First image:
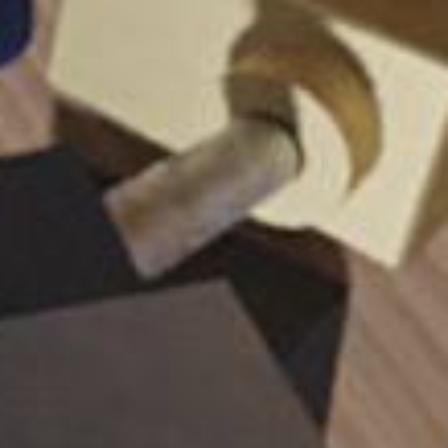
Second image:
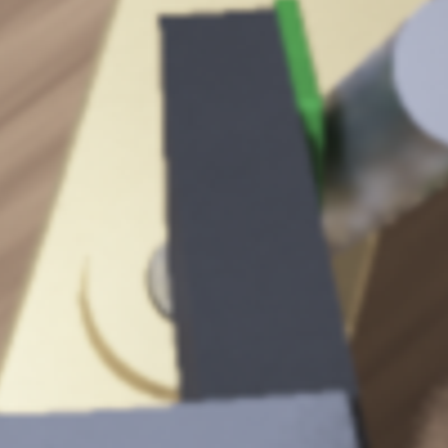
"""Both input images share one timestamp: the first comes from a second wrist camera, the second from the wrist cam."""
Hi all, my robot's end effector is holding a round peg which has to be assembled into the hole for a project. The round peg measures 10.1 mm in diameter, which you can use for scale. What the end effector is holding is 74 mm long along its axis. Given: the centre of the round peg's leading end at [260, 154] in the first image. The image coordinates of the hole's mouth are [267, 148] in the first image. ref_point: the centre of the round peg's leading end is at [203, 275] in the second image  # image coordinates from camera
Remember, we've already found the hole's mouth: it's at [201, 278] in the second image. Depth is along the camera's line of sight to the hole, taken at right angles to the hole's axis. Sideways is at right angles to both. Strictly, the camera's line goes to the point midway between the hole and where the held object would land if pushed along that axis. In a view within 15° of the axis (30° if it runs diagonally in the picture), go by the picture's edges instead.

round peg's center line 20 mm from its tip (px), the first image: [181, 202]
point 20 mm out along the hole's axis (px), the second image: [227, 240]
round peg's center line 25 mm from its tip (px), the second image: [271, 224]
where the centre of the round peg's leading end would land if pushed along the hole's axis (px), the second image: [201, 278]
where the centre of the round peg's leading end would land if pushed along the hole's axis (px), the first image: [266, 148]

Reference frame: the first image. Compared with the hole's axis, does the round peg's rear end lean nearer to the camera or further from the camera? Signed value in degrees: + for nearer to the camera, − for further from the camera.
+5

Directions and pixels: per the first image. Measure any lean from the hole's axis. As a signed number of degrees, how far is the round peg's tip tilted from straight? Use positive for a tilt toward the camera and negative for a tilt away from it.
-5°

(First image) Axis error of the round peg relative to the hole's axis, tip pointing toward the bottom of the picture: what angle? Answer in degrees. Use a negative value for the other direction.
+4

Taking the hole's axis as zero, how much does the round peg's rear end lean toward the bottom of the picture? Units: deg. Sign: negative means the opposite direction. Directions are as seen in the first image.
-4

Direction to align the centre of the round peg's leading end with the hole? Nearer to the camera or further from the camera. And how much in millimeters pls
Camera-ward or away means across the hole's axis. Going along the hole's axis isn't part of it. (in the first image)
0.0 mm

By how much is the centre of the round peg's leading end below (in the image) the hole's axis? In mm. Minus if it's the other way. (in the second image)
0.0
